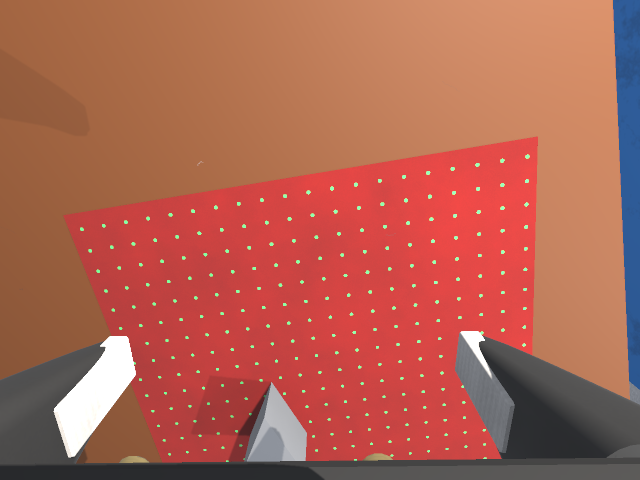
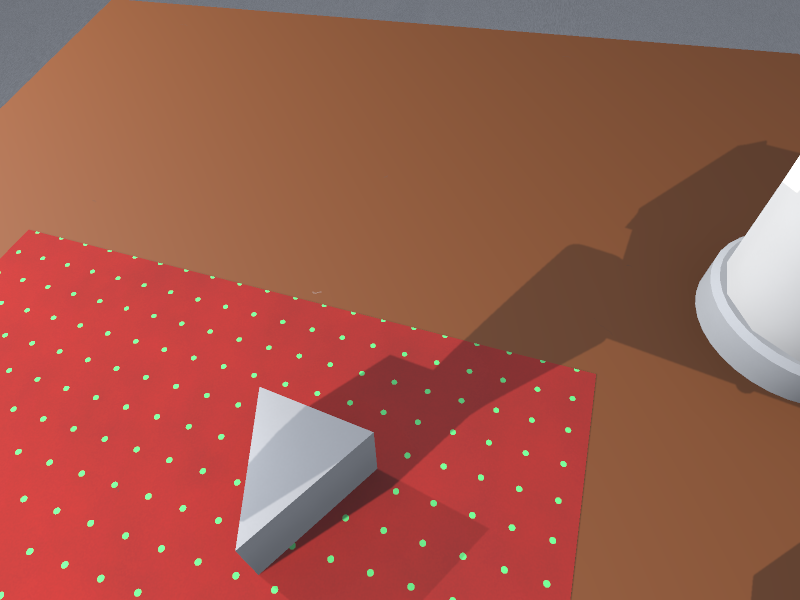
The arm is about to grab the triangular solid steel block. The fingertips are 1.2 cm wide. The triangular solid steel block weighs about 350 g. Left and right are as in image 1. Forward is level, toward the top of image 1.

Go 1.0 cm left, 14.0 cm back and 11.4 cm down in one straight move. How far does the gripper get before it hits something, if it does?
All the way
